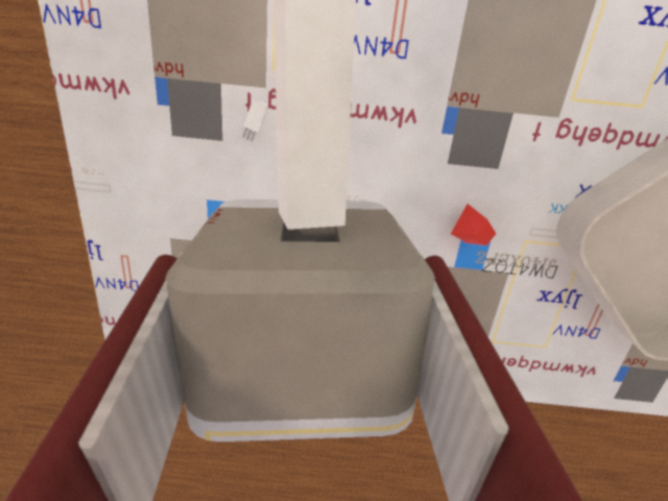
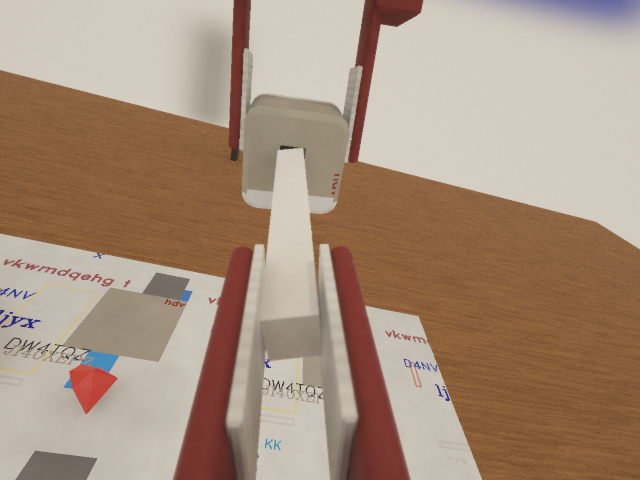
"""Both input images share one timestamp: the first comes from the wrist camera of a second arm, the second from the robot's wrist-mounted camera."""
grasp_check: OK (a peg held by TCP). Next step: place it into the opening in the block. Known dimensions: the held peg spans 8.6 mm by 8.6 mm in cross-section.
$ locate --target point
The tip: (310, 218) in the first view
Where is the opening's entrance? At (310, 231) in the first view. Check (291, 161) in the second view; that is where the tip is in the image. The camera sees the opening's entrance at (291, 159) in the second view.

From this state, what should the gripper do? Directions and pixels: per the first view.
Turn the peg 12.6 deg clockwise, as seen from its rear end. Then slide it straight in.
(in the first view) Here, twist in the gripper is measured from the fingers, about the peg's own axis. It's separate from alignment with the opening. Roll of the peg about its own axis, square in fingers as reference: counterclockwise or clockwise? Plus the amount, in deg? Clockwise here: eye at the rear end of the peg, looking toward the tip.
6.5 deg counterclockwise
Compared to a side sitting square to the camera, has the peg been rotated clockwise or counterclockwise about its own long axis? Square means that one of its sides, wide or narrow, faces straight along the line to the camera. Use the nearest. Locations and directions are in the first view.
counterclockwise
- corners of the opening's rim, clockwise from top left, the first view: (283, 222), (335, 223), (340, 242), (280, 241)
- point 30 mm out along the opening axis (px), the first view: (312, 10)
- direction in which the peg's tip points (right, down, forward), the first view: [-0.03, 0.92, 0.39]
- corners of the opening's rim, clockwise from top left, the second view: (280, 145), (306, 148), (303, 172), (278, 169)
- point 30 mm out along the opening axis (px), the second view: (292, 194)
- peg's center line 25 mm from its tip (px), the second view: (292, 190)
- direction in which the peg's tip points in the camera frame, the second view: [-0.07, -0.51, 0.86]
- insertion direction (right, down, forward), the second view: [-0.07, -0.51, 0.86]
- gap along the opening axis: 2 mm
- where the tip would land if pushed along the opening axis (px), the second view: (291, 159)
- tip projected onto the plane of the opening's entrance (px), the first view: (310, 231)
